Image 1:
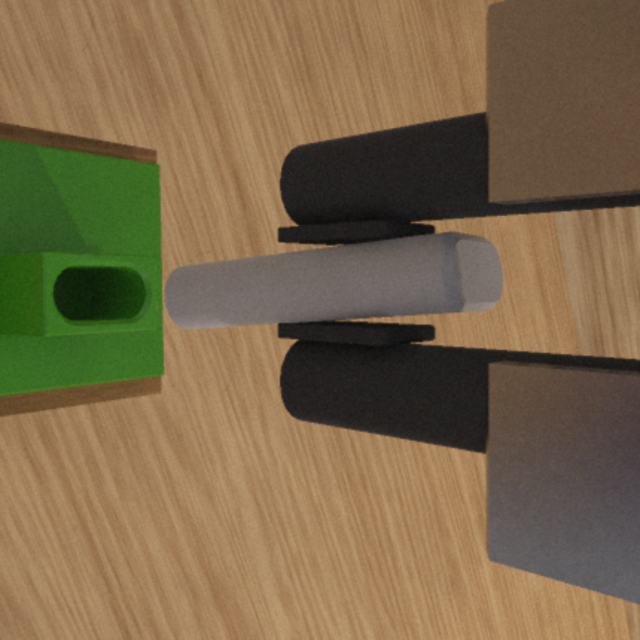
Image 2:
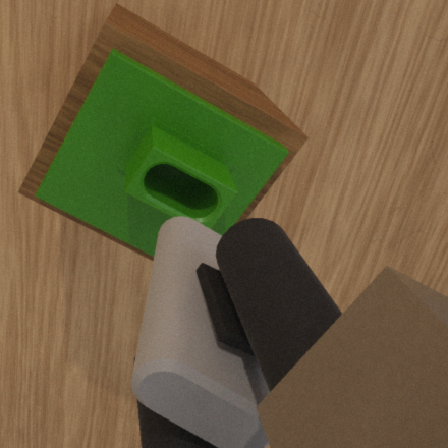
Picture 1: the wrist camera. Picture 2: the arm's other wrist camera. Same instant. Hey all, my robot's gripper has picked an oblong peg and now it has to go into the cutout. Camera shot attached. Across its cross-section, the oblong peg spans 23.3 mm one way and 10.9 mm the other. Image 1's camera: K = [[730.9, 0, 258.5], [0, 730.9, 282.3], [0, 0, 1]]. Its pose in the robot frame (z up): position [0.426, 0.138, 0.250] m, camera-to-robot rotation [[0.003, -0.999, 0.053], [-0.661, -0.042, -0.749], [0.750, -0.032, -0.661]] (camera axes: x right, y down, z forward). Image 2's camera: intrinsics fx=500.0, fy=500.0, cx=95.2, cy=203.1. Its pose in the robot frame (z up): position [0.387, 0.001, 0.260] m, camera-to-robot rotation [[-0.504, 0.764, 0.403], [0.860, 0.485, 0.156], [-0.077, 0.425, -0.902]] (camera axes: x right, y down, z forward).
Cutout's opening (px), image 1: (105, 292)
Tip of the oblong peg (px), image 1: (203, 297)
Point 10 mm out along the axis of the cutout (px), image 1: (135, 291)
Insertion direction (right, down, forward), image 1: [-0.75, 0.03, 0.66]
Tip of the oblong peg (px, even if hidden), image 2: (204, 247)
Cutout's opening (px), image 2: (181, 192)
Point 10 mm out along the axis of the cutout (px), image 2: (183, 207)
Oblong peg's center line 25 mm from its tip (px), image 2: (203, 311)
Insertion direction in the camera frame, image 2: [0.08, -0.43, 0.90]
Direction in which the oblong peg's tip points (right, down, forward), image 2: [0.20, -0.41, 0.89]
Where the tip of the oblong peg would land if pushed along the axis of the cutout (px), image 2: (191, 192)
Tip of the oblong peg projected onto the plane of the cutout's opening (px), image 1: (95, 300)
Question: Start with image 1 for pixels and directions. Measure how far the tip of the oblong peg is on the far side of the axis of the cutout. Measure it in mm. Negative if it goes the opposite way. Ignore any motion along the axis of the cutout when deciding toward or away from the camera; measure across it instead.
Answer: -2.5
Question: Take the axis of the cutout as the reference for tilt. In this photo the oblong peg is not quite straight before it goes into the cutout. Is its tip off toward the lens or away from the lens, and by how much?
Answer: Toward the lens, 6°
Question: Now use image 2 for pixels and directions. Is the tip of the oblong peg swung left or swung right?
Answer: It's swung right.
